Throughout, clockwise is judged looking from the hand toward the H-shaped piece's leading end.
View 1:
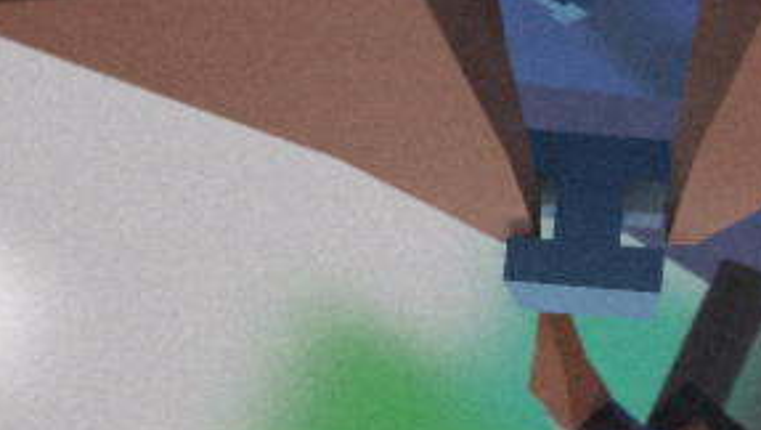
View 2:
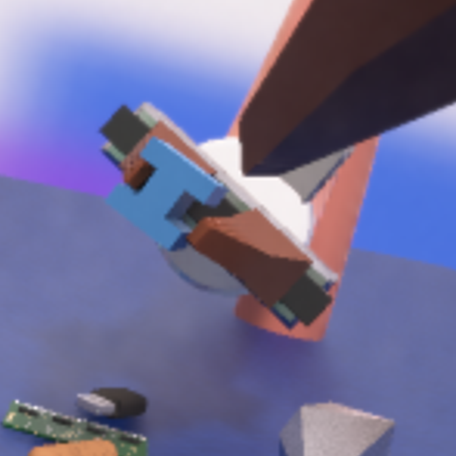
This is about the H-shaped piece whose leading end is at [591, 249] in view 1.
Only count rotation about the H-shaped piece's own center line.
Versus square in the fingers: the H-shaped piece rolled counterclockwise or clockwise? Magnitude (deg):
6° clockwise
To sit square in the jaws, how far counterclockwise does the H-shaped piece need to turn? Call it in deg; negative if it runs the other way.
6
